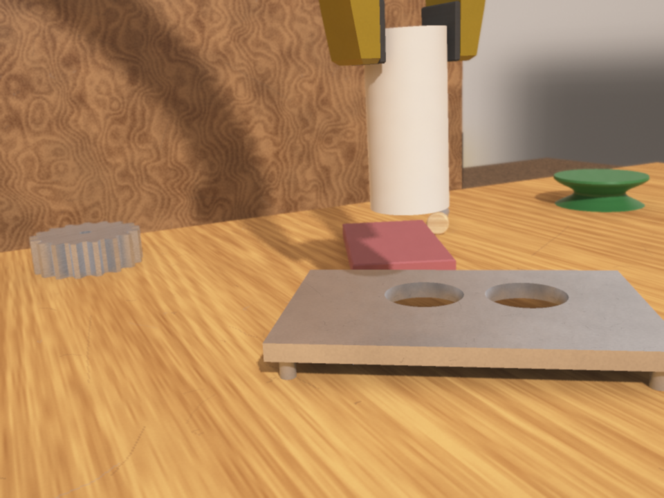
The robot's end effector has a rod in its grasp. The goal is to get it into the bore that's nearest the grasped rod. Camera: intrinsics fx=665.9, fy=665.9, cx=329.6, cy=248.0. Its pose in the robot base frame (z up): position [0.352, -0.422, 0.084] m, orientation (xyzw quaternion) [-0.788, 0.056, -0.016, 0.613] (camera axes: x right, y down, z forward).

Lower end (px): (409, 206)
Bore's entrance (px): (423, 293)
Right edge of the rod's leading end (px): (449, 205)
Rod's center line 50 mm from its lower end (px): (404, 44)
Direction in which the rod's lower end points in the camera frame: [0.06, 0.96, 0.26]
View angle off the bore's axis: 72°
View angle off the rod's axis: 78°
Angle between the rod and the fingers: 1°
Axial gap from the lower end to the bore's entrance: 0.0307 m
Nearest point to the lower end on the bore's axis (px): (423, 204)

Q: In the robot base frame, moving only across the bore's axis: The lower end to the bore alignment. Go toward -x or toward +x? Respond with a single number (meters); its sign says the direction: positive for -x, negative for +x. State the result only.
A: -0.0050

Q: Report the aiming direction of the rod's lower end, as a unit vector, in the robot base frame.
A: [0.02, 0.01, -1.00]

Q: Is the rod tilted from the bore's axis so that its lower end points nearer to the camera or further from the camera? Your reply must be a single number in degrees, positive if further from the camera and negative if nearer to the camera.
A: 1

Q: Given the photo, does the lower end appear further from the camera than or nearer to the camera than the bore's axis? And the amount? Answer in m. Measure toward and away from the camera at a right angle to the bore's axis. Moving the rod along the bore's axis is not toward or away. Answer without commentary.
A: Nearer, 0.0031 m

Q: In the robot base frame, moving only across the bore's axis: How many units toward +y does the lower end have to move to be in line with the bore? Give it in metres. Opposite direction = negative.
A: 0.0021

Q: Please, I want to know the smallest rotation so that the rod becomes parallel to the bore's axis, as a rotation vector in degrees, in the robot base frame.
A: [-1, 1, 0]
